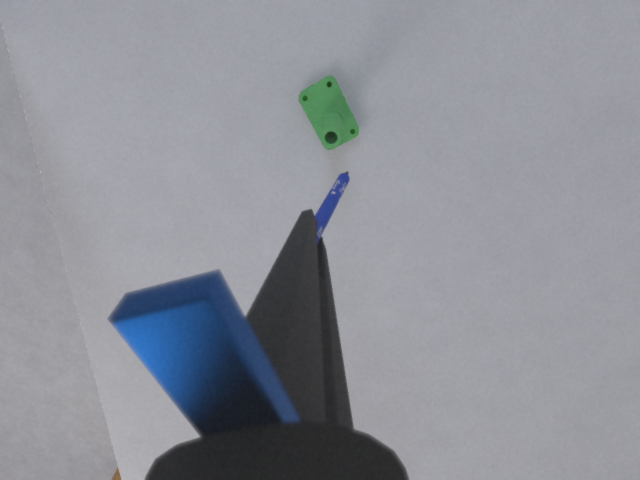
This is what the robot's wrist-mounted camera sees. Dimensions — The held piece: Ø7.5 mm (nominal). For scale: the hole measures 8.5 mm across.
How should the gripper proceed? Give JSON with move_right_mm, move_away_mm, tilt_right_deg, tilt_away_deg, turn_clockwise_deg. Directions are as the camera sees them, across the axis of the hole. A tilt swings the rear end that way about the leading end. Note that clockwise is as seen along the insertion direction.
{"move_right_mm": -11.4, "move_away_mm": -19.7, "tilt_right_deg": 11, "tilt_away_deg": 1, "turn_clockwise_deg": 0}
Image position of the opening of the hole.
[331, 137]
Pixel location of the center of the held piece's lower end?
[347, 171]
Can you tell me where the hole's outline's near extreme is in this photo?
[331, 131]
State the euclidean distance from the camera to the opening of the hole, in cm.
26.1 cm
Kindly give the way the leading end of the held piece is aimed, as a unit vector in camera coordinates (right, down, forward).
[0.24, -0.47, 0.85]
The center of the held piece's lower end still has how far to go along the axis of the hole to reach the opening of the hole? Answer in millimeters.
Unclear from nearly end-on: roughly 6 to 33 mm. A side view would settle it.
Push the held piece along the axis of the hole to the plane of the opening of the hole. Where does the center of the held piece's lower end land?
[347, 166]
